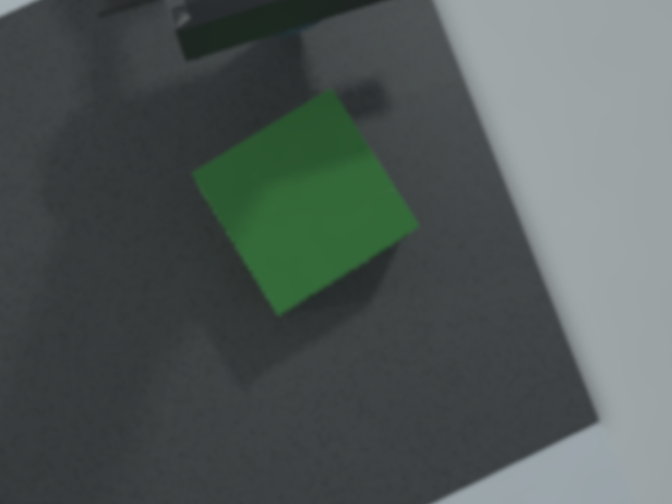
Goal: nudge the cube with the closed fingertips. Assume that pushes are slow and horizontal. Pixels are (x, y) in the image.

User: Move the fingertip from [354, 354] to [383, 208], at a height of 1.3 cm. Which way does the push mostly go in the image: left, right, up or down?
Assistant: up

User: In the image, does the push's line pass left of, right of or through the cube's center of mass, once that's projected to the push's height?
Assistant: Right of it

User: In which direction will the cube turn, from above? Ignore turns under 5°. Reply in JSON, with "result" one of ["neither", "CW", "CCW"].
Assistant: {"result": "CCW"}
